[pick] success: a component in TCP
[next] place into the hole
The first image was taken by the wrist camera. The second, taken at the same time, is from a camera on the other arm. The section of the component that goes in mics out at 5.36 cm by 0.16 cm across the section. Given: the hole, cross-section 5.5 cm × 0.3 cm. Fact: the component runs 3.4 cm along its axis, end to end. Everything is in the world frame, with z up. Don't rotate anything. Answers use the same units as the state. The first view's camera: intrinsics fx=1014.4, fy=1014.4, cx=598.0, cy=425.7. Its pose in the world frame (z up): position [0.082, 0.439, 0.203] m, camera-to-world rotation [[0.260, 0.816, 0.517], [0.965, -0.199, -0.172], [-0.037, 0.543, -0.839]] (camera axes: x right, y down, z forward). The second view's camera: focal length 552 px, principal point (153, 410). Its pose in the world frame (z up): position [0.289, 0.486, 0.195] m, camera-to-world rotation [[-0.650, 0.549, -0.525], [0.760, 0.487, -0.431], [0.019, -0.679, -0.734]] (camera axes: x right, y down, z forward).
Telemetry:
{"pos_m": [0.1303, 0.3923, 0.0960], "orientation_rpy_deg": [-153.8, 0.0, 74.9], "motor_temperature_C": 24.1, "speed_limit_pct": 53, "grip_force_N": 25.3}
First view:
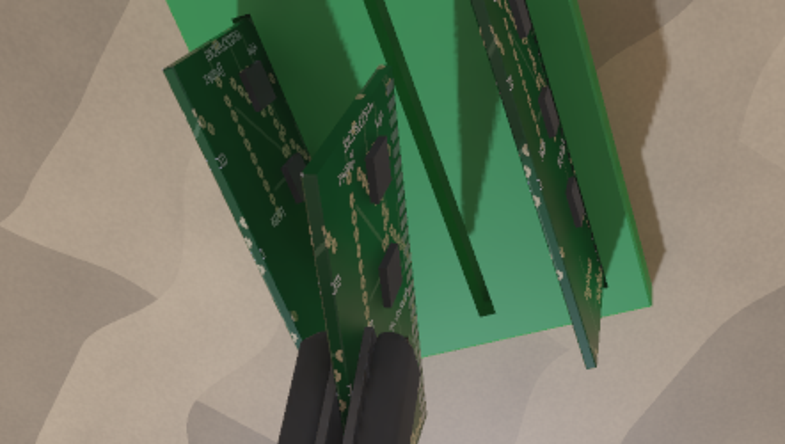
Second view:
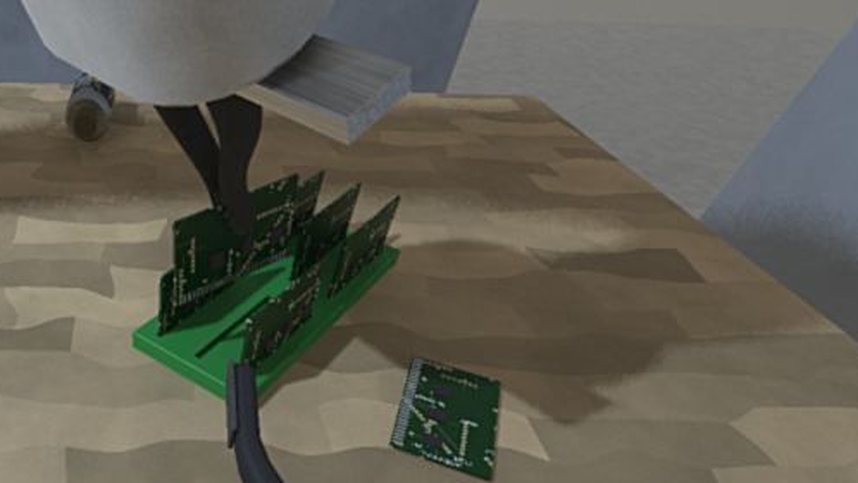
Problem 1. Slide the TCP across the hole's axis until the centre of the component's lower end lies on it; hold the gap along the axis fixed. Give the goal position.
[0.1247, 0.3937, 0.0960]
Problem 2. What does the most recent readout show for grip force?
25.3 N
